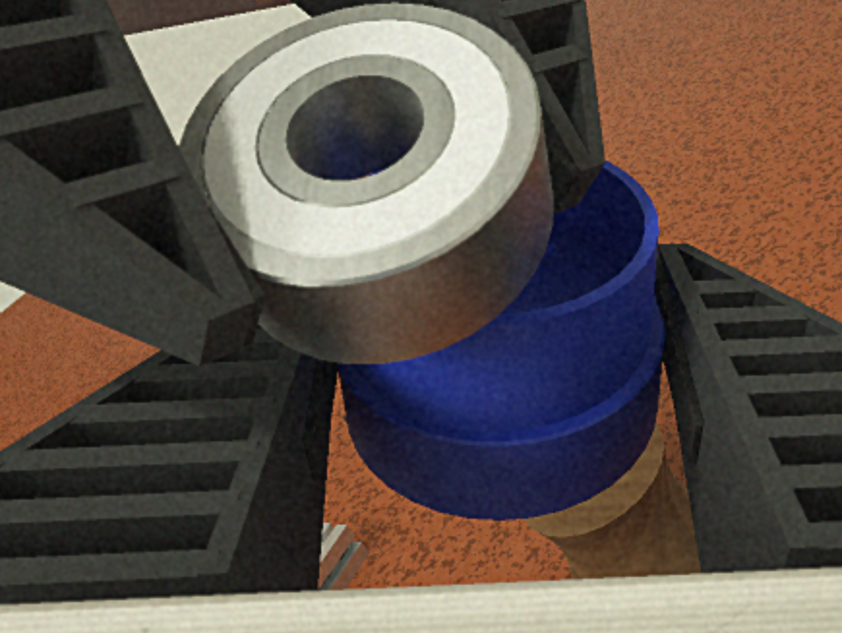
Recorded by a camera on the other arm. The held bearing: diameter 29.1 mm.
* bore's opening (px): (494, 217)
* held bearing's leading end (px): (389, 216)
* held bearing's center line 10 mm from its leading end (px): (361, 142)
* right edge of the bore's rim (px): (641, 206)
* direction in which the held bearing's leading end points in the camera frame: [0.13, 0.59, 0.79]
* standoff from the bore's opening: 5.7 mm
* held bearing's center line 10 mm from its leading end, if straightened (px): (377, 115)
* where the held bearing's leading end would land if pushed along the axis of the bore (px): (395, 268)
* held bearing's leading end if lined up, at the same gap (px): (492, 168)
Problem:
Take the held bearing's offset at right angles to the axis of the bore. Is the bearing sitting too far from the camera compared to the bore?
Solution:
No
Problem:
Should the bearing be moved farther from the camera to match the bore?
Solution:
Yes
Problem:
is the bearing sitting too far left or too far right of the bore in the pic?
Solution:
too far left
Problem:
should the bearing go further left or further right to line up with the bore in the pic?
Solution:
further right
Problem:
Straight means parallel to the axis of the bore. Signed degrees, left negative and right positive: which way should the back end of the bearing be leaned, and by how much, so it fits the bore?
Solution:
+8°
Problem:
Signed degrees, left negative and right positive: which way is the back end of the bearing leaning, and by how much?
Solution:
-8°
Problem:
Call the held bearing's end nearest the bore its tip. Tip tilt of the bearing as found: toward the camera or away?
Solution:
As found, the tip is tilted 19° away from the camera.
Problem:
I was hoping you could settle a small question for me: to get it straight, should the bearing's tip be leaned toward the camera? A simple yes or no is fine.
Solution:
Yes
